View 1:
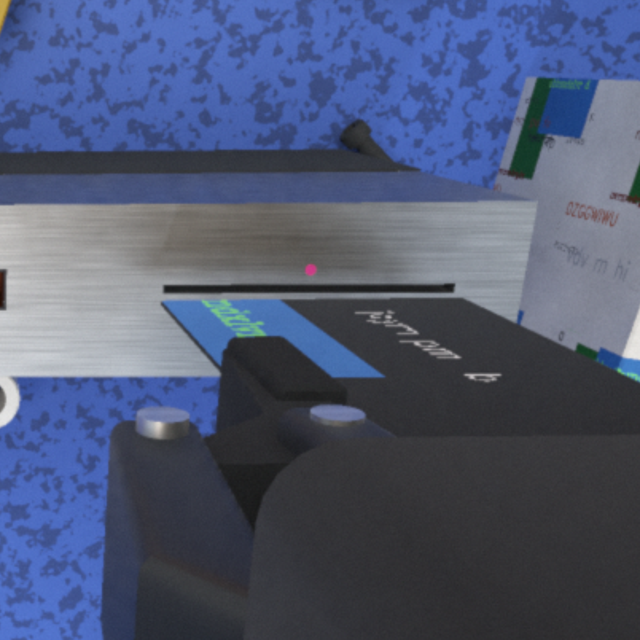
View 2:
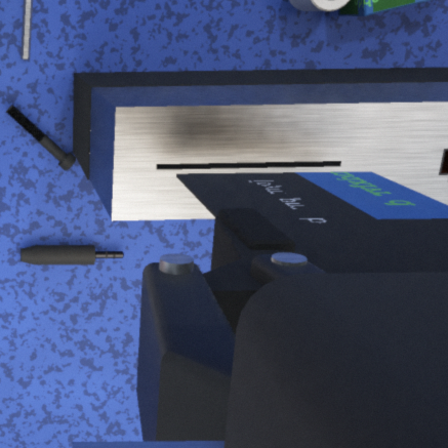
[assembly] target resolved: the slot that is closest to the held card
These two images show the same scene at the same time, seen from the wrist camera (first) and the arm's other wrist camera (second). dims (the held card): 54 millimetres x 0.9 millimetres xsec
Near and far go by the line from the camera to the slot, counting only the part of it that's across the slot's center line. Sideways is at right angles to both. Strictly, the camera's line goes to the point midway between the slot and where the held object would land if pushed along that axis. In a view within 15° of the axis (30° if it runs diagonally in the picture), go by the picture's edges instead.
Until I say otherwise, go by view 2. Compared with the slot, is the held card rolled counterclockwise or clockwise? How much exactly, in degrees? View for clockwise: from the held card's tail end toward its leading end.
0 degrees
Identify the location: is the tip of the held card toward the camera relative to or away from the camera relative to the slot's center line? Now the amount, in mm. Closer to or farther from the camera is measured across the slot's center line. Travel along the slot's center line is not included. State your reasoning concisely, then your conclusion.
View 2: leading end at [273, 174], slot at [249, 165]
View 1: leading end at [310, 301], slot at [308, 288]
Let g be the gap along the axis, d the offset away from view 2's camera, and s the offset downward in view 2
s ≈ -1.4 mm
In view 2 it looks 6.9 mm out along the axis: 0.38 g + 0.93 d + 0.01 s = 6.9
In view 1 it looks 1.7 mm out along the axis: 0.34 g - 0.94 d - 0.05 s = 1.7
Solving: g = 11.9 mm, d = 2.6 mm
Answer: Away, 2.6 mm
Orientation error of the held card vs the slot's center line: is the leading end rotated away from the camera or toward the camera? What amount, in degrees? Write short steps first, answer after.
Leading end at [273, 174]
50 mm back along its center line: [348, 220]
If it were straight, that would be at [356, 223]
The difference has a component of 7.7 px toward the camera
At about 4.24 px/mm, that's 7.7 / 4.24 = 1.8 mm
Its tail end leans asin(1.8 / 50) = 2° that way, so its leading end points away from the camera
Answer: Away, 2 degrees
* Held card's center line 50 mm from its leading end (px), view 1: [426, 378]
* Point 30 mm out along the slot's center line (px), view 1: [359, 323]
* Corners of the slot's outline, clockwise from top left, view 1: [167, 284], [451, 283], [450, 292], [166, 293]
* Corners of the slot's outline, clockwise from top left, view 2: [158, 164], [339, 160], [338, 166], [158, 169]
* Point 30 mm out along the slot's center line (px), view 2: [287, 188]
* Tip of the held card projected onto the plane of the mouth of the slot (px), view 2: [258, 165]
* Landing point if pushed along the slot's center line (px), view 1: [292, 288]
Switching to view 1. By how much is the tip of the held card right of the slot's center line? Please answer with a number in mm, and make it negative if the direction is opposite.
-2.9
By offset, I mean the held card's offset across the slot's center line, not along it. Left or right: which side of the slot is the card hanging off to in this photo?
left
